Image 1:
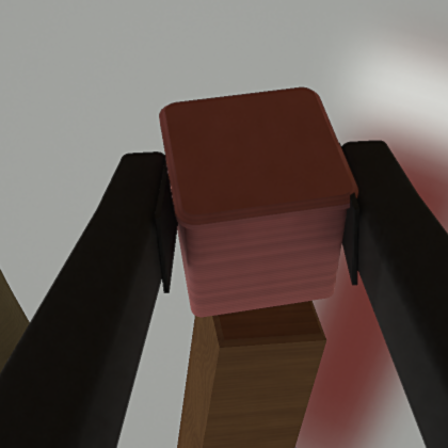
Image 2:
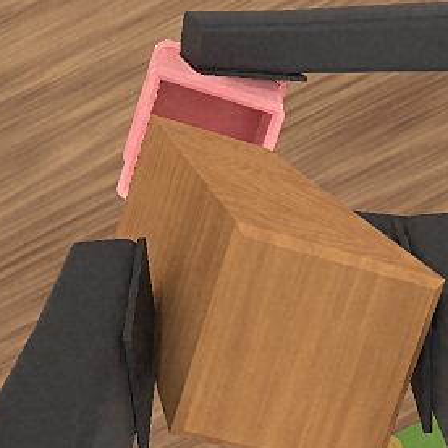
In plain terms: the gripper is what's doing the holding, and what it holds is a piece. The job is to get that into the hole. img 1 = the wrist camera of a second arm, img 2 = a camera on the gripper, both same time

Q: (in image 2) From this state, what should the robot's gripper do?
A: Tilt the piece's rear end 9.3 deg to the left and 6.0 deg toward the bottom of the picture, pivoting on its tip. Move the piece 1.1 mm to the right and 3.0 mm toward the top of the picture. Then push it straight in.
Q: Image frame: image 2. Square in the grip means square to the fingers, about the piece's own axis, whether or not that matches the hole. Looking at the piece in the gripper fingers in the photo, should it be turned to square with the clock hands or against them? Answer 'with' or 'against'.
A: against
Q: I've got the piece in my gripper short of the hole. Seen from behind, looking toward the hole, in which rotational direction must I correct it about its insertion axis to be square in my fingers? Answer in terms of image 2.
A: Counter-clockwise
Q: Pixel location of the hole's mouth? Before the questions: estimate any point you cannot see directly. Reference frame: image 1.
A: x=250, y=250
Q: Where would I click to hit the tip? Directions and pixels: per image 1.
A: x=262, y=298
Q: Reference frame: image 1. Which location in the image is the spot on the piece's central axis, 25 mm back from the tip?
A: x=248, y=365
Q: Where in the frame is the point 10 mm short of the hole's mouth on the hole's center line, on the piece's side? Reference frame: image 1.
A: x=250, y=277
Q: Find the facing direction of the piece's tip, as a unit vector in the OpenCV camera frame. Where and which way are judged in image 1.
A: [0.11, -0.80, -0.59]
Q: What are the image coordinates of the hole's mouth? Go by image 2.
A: x=199, y=152
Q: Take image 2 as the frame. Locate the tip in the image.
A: x=191, y=190
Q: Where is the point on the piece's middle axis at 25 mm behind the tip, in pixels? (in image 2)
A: x=208, y=213
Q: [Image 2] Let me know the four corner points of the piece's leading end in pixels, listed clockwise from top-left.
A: x=154, y=120, x=260, y=151, x=228, y=257, x=122, y=228
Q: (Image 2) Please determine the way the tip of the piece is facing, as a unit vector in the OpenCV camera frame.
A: [-0.15, -0.22, 0.96]
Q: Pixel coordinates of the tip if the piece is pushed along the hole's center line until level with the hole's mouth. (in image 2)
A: x=195, y=165
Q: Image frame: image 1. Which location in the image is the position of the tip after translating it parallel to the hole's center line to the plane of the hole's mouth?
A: x=264, y=247
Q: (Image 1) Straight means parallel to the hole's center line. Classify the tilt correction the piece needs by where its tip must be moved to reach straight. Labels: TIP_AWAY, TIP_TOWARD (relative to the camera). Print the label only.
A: TIP_TOWARD
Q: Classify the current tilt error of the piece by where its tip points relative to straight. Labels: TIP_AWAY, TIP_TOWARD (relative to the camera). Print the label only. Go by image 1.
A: TIP_AWAY
